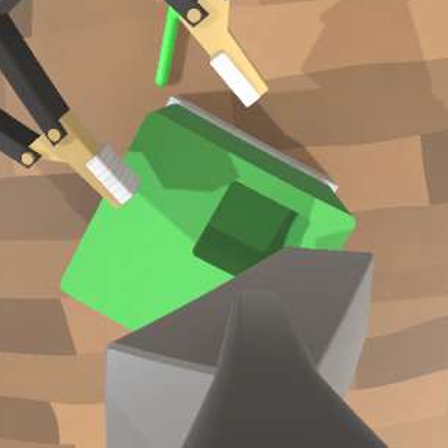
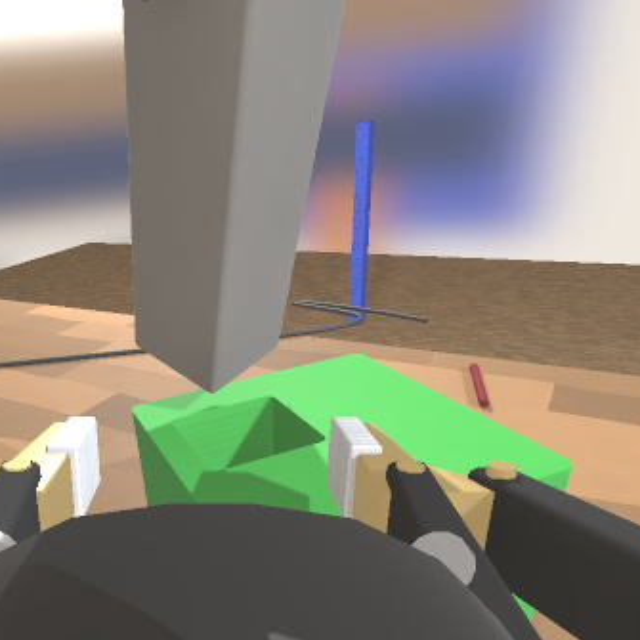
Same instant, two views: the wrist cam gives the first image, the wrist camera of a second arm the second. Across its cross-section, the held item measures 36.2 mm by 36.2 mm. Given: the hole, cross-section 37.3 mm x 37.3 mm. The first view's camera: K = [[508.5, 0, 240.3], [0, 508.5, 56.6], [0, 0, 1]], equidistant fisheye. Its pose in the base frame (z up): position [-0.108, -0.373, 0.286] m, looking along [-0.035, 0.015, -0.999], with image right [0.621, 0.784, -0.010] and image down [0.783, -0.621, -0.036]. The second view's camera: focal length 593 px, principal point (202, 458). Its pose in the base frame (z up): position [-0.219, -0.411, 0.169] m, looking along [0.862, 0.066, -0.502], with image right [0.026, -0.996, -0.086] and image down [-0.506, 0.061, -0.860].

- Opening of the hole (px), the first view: (251, 238)
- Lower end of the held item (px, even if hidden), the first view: (325, 293)
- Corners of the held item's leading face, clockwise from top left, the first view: (286, 248), (371, 254), (363, 336), (280, 327)
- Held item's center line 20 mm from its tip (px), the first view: (315, 306)
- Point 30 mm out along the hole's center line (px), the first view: (251, 263)
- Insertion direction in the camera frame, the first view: [0.01, 0.04, 1.00]
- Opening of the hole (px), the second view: (244, 429)
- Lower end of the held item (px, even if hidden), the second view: (207, 345)
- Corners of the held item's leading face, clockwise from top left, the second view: (136, 345), (202, 304), (275, 346), (211, 394)
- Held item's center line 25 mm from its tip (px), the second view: (212, 283)
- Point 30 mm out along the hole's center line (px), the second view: (239, 336)
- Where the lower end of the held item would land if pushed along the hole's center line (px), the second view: (210, 389)
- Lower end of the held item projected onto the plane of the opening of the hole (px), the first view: (319, 277)
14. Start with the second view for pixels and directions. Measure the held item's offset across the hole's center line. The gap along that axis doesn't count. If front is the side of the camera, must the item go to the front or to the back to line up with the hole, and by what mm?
To the front, 32.9 mm.
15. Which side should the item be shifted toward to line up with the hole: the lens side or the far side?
the lens side
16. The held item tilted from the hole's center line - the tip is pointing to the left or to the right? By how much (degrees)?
8 degrees left
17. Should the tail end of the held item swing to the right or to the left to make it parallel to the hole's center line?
Left
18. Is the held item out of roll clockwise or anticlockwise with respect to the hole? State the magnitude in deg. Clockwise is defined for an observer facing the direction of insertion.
27 degrees anticlockwise
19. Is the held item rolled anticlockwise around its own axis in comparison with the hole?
Yes
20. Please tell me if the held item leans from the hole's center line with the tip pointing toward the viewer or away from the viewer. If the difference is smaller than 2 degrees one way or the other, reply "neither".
Away
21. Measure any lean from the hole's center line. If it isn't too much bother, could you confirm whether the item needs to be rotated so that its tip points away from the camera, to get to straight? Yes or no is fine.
No
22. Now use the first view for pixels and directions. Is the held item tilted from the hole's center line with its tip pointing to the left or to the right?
Right
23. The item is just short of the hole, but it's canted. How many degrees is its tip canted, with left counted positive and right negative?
-16°
